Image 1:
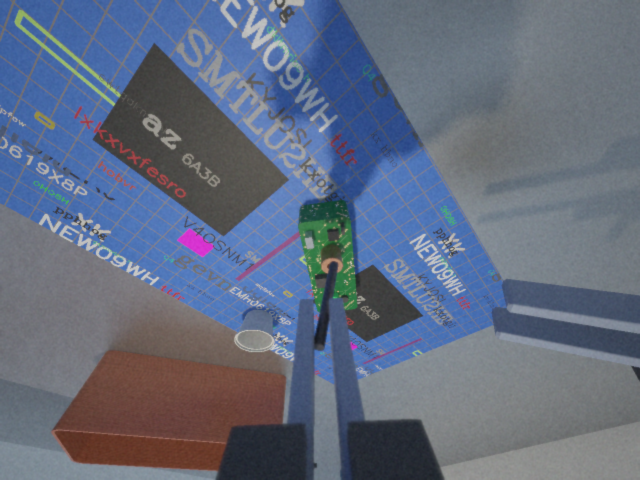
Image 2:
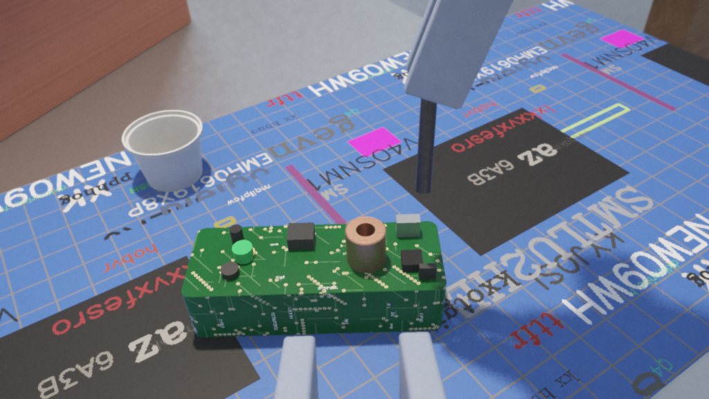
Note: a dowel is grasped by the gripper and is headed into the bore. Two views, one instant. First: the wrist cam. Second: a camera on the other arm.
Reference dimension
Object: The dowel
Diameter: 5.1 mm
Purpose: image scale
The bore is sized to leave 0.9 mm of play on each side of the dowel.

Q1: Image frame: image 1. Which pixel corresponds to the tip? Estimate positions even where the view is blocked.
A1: (334, 264)

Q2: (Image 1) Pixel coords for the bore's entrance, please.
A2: (332, 266)

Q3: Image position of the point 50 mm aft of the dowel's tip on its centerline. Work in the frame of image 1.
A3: (319, 344)

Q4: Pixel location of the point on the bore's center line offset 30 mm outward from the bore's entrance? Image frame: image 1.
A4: (335, 301)

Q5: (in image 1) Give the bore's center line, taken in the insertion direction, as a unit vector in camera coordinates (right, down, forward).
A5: [-0.03, -0.59, 0.80]

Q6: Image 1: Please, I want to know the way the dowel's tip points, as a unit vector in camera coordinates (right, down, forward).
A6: [0.17, -0.58, 0.79]

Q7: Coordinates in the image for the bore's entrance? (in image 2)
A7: (365, 229)

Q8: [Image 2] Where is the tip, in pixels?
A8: (423, 190)

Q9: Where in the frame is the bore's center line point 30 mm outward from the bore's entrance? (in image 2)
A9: (363, 163)

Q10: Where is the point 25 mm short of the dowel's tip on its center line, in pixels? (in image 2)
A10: (427, 119)

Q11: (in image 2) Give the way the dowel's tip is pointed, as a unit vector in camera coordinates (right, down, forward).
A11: [0.00, 0.86, 0.51]

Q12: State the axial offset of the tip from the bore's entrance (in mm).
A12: 19.5 mm

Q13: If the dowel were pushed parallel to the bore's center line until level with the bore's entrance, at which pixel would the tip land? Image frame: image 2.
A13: (420, 232)

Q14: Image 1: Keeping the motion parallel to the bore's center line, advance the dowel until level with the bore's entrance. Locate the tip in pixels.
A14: (331, 243)

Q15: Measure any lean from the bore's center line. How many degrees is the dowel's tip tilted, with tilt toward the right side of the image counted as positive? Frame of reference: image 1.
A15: 11°

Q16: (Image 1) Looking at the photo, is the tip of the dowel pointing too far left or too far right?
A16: It's pointing too far right.

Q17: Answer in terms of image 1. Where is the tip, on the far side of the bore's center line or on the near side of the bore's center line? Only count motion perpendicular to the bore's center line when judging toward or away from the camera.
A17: Near side

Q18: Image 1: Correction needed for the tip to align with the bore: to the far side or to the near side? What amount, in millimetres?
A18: Far side, 19.5 mm

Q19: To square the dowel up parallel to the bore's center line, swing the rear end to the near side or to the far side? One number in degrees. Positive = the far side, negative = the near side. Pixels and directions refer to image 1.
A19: 1

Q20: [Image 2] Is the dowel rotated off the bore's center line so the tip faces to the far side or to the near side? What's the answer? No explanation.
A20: Near side

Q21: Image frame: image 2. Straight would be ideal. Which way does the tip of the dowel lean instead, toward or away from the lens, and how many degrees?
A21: Toward the lens, 11°
